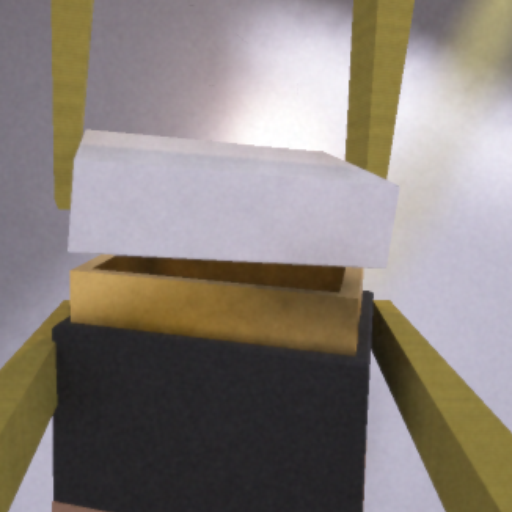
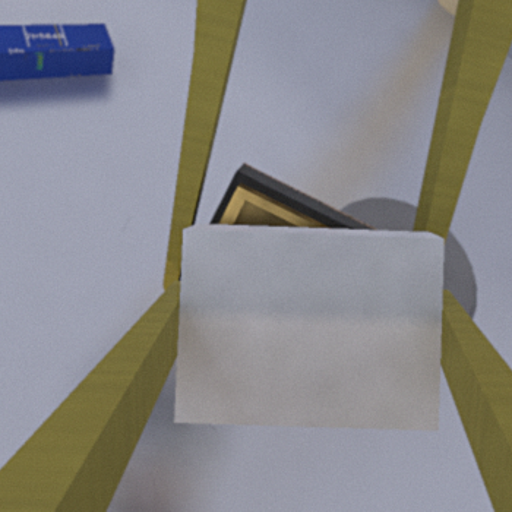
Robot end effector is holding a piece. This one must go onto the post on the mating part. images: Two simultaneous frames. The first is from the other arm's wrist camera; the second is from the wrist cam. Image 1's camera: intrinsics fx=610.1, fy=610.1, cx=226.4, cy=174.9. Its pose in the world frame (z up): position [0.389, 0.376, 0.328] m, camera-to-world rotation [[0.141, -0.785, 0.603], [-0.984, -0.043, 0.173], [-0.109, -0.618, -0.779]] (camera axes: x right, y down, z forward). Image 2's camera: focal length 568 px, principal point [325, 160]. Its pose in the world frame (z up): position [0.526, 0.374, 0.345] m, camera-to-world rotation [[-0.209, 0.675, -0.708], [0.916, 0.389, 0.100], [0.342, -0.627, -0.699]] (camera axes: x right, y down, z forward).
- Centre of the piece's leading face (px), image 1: [216, 229]
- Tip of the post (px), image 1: [231, 258]
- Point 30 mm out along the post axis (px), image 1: [234, 109]
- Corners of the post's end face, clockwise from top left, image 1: [70, 270], [144, 232], [364, 249], [358, 298]
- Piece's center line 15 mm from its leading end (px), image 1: [224, 156]
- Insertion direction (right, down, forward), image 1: [-0.02, 0.99, 0.11]
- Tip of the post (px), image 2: [298, 298]
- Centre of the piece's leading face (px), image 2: [311, 312]
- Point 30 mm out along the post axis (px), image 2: [304, 342]
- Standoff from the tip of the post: 0.58 cm
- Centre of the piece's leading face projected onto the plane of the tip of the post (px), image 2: [309, 305]
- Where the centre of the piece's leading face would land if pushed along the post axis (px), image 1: [215, 257]

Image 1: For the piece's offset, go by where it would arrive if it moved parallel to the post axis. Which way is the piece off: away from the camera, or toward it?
away

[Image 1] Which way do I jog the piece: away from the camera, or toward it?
toward

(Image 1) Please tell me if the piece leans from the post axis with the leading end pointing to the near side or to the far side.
Far side

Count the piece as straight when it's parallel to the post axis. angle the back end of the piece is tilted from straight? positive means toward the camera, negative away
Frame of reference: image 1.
+4°

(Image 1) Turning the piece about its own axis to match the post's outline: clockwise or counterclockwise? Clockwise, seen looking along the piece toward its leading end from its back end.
Clockwise

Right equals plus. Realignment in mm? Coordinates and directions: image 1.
3.2 mm

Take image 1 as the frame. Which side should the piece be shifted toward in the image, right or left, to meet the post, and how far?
Right, 3.2 mm

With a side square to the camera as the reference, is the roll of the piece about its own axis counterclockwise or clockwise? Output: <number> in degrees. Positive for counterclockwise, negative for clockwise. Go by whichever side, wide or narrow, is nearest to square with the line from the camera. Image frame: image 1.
11

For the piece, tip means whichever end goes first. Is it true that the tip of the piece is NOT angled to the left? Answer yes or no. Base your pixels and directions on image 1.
no

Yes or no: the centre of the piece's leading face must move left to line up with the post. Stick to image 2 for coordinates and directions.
Yes

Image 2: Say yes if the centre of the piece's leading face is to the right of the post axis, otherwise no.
Yes

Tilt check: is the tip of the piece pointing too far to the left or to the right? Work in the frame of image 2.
right

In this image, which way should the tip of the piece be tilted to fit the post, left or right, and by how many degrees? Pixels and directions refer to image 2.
Left, 3 degrees
